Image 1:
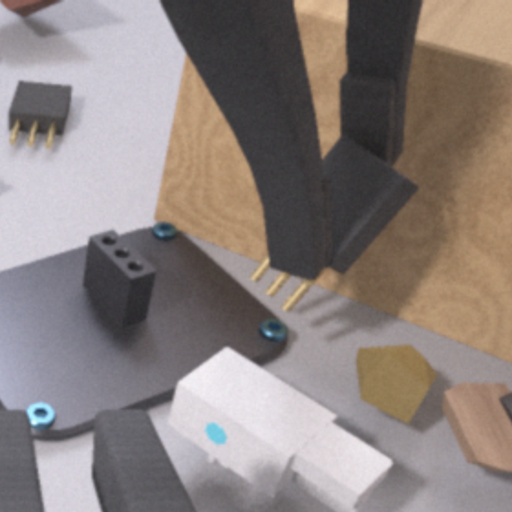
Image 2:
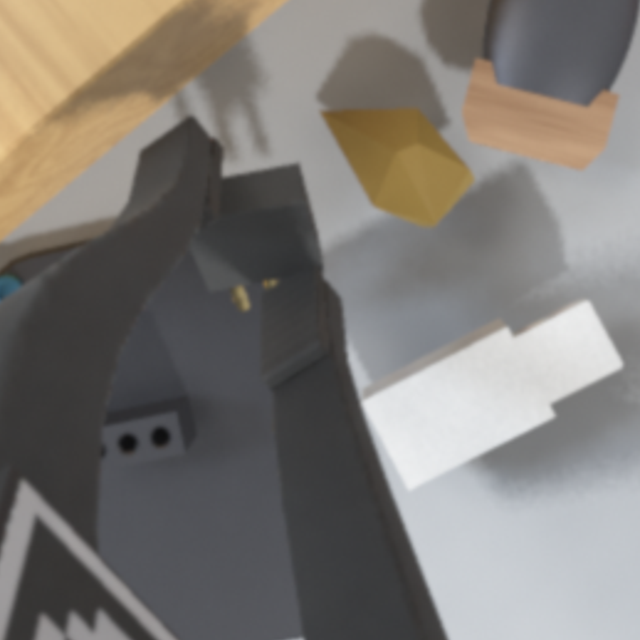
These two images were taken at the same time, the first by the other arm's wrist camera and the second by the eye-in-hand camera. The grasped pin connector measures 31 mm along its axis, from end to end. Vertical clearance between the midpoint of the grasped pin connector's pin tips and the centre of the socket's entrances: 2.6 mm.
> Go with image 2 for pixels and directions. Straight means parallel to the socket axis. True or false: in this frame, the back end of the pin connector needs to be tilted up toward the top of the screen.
False

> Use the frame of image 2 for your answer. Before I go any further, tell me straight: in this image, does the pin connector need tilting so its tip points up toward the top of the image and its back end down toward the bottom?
Yes

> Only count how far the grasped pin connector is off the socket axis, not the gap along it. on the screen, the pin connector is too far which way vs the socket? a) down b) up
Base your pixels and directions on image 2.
b

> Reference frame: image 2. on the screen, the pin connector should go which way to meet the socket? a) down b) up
a

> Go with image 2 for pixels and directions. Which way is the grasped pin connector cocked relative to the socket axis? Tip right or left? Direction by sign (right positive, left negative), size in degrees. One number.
+6

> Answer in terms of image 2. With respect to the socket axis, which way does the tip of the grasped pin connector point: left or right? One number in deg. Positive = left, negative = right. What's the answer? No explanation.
-6

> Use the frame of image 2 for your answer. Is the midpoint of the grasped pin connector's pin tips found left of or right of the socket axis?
right

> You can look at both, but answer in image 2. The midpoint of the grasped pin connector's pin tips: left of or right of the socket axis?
right

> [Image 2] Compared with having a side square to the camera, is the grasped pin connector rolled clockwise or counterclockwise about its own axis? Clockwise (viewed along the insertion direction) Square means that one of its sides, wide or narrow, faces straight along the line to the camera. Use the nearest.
clockwise

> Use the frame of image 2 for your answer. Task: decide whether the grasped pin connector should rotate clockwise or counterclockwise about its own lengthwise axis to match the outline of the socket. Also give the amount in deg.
2° counterclockwise
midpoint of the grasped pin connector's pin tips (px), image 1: (269,294)
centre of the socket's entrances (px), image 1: (122,253)
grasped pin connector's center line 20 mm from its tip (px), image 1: (339,209)
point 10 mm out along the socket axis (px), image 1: (128,213)
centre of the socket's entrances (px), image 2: (127,443)
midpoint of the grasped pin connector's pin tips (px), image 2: (276,298)
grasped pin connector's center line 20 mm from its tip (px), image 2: (253,232)
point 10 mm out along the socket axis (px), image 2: (114,459)
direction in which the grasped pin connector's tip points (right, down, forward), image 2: [0.19, 0.54, 0.82]
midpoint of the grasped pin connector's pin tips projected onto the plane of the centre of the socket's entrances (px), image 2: (277,296)
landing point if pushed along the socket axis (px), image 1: (265,304)

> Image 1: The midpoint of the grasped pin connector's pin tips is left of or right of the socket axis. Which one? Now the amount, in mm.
31 mm right

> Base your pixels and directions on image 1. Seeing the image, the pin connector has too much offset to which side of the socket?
The right

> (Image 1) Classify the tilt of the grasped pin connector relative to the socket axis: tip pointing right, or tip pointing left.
left

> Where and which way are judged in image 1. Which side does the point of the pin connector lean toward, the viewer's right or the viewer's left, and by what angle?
The viewer's left, 24°
